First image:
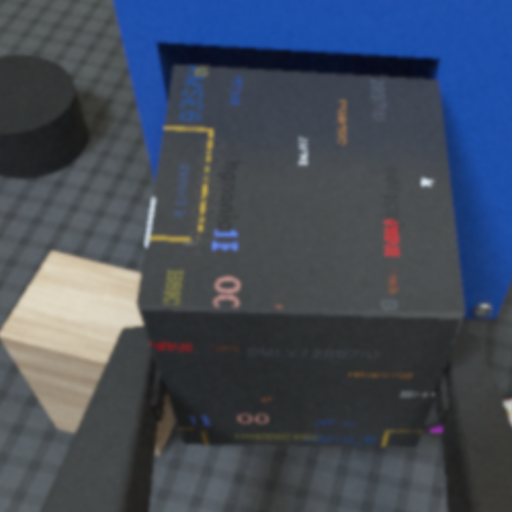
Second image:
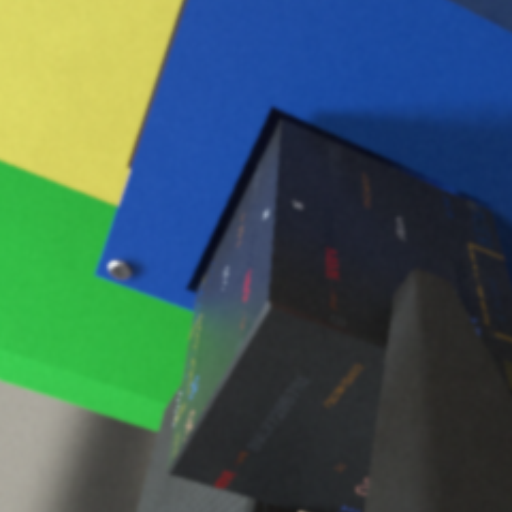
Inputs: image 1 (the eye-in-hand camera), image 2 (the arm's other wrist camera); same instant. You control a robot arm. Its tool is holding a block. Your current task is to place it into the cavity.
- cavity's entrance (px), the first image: (300, 160)
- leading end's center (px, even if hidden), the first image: (307, 169)
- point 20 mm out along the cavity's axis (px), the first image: (298, 228)
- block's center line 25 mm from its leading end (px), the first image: (305, 258)
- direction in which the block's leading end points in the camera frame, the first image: [-0.03, -0.88, 0.48]
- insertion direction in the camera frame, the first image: [-0.03, -0.86, 0.50]
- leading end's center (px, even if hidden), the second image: (334, 252)
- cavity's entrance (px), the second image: (329, 250)
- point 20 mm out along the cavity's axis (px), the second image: (328, 306)
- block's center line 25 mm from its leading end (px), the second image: (336, 325)
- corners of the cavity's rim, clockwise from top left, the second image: (271, 105), (494, 205), (372, 359), (185, 289)
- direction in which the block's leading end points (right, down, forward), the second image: [0.06, -0.74, 0.67]
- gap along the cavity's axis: 2.0 mm
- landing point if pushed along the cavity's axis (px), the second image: (334, 247)
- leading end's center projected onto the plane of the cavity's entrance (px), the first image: (307, 163)
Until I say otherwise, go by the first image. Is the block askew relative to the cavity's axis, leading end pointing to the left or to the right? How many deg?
0°
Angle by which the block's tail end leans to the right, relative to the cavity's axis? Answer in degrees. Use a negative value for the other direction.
0
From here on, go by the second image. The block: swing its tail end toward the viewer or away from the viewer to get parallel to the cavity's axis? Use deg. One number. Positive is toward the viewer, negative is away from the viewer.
1
